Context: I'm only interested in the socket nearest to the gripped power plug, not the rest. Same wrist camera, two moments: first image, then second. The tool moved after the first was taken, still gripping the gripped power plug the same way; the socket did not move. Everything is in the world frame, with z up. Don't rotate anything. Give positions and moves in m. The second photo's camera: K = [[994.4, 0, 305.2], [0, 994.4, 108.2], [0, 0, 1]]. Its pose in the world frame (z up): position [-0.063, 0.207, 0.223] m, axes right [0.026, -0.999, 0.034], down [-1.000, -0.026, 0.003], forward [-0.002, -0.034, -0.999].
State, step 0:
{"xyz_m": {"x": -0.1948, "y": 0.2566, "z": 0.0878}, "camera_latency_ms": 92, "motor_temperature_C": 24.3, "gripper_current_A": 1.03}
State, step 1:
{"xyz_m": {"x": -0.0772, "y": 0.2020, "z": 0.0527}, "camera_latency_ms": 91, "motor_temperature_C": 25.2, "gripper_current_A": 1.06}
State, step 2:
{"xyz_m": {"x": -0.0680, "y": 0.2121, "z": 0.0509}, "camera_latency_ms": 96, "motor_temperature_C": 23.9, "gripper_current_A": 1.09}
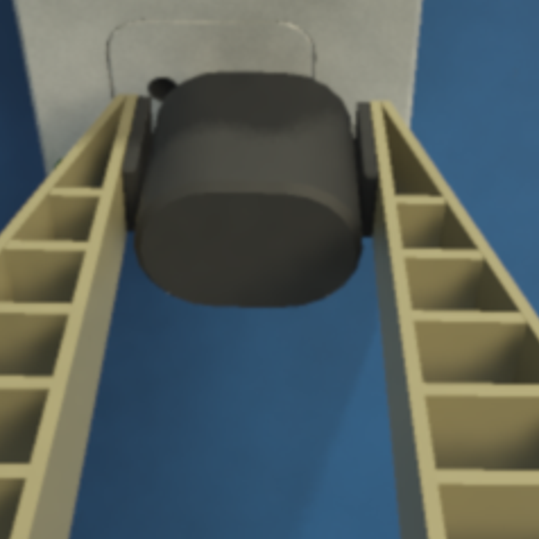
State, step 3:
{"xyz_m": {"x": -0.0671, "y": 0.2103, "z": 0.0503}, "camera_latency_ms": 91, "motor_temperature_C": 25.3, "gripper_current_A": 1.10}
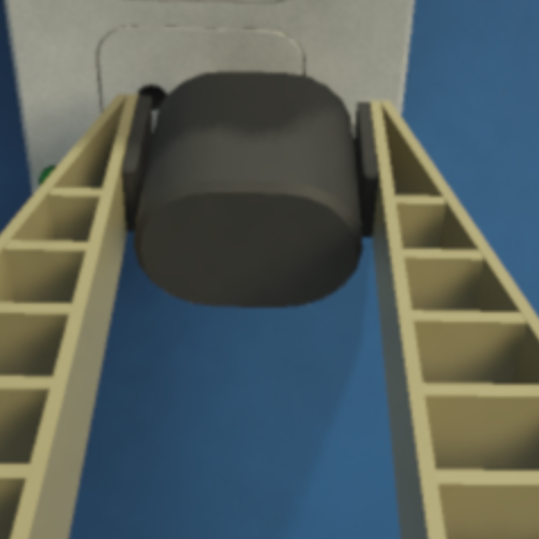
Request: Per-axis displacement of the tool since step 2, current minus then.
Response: {"x": 0.0009, "y": -0.0018, "z": -0.0006}
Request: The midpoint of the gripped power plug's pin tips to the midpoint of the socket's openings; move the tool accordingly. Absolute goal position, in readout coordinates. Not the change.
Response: {"x": -0.0703, "y": 0.2207, "z": 0.0479}
